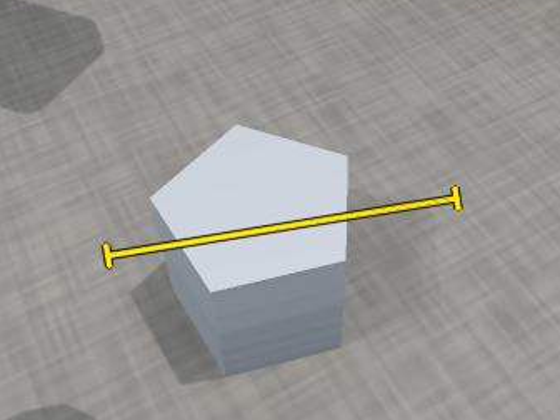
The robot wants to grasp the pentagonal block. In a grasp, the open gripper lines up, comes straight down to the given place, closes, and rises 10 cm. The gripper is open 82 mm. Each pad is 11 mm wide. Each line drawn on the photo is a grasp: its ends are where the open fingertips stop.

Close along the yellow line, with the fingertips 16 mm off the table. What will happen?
It's held firmly, and lifts cleanly.
